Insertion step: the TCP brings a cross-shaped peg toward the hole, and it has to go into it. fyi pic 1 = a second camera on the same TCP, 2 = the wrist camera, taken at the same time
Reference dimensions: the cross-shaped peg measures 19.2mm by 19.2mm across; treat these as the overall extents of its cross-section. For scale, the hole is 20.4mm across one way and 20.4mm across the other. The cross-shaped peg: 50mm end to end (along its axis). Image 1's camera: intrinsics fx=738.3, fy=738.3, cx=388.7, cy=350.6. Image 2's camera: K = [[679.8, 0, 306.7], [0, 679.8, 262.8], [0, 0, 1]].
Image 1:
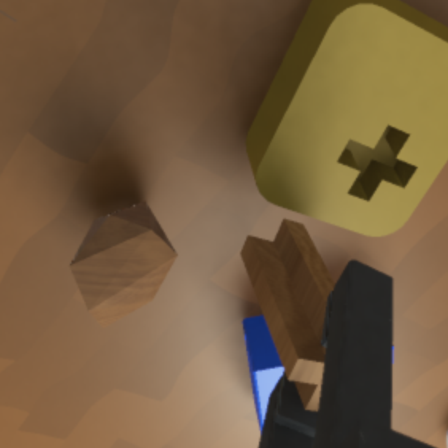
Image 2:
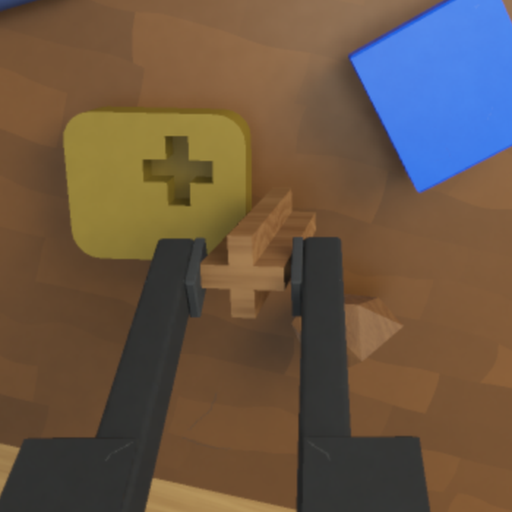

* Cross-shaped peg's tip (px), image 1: (279, 253)
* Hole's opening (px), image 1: (378, 164)
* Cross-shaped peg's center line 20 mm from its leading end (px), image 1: (298, 296)
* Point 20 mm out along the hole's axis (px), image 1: (401, 211)
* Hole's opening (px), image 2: (177, 171)
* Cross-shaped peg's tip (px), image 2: (282, 220)
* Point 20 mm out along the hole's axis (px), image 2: (162, 185)
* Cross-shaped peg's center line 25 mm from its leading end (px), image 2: (264, 245)
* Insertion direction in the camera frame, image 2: [0.02, -0.32, 0.95]
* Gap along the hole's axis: 3.2 mm
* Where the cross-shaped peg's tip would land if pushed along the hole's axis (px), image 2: (283, 217)
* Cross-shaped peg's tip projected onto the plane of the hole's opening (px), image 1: (276, 245)

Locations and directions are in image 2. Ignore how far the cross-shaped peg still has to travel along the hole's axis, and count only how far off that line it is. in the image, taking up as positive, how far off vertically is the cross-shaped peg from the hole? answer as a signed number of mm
-13.7 mm

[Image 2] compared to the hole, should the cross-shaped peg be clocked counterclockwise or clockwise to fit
clockwise

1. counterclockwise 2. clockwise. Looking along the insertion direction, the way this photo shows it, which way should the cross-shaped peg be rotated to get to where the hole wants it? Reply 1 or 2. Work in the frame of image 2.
2
